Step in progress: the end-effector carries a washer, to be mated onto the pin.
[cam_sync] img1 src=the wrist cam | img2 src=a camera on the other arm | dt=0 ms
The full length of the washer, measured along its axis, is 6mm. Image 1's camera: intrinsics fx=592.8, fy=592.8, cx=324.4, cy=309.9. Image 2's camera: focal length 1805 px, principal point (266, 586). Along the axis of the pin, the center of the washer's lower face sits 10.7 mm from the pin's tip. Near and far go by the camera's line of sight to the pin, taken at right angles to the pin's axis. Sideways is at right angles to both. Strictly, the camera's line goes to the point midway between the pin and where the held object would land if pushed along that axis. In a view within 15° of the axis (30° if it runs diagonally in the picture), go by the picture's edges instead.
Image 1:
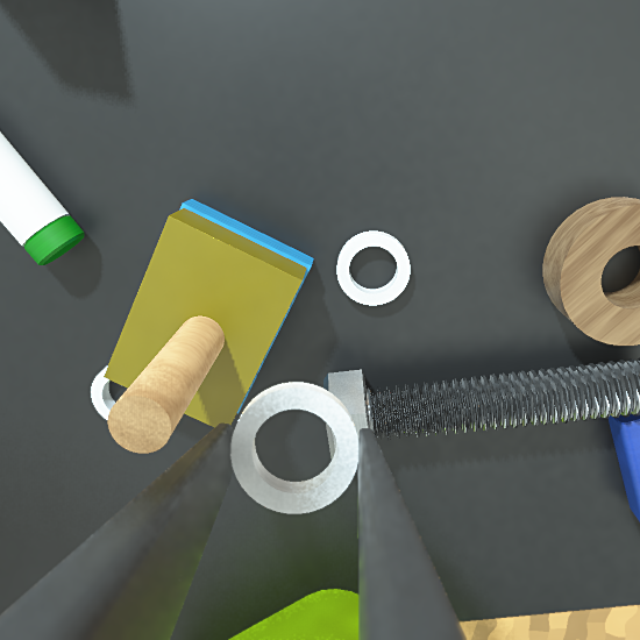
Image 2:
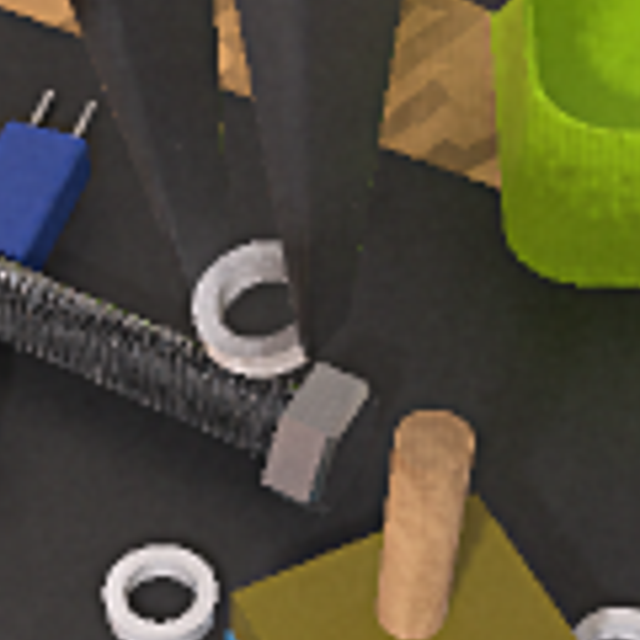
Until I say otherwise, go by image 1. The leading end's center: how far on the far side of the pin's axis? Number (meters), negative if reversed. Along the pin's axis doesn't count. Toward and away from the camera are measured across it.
-0.018

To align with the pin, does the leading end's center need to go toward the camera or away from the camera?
Away

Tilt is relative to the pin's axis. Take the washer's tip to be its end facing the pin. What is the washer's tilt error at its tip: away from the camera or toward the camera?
The tip is off by 14° away from the camera.

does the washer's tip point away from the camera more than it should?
yes
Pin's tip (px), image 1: (139, 425)
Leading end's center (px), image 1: (295, 442)
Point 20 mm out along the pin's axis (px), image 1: (104, 473)
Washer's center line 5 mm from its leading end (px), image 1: (295, 449)
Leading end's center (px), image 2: (266, 318)
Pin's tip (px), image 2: (434, 440)
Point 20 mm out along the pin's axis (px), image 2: (444, 370)
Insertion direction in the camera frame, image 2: [-0.01, 0.55, 0.83]
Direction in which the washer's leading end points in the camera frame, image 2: [0.19, 0.42, 0.89]
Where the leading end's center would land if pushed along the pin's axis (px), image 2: (266, 356)
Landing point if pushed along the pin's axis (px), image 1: (300, 417)
